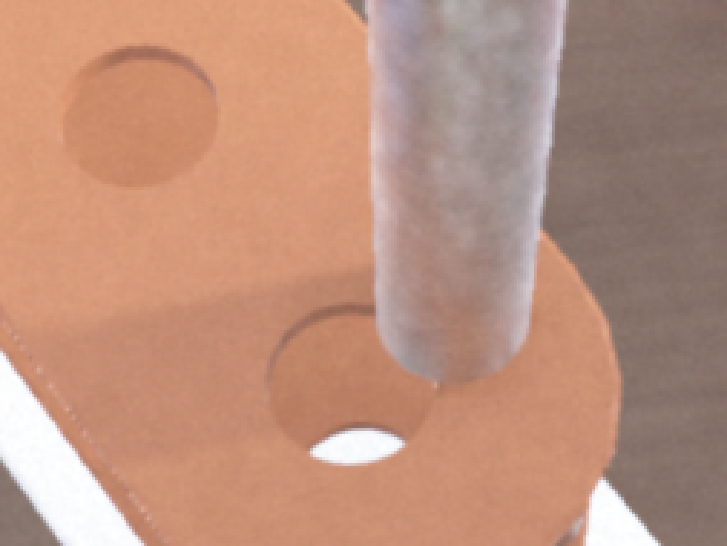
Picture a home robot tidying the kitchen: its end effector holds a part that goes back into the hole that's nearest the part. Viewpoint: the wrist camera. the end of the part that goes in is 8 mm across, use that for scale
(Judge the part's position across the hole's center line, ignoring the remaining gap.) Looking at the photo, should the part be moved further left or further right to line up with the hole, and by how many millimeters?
Further left, 5 mm
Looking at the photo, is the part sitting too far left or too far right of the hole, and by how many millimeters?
Too far right, 5 mm
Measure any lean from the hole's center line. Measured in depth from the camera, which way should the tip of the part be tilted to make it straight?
Away from the camera
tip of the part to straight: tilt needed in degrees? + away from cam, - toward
+5°
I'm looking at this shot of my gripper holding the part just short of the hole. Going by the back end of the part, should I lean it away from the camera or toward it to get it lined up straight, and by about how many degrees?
Toward the camera, 5°
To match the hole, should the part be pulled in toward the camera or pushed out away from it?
Pulled in
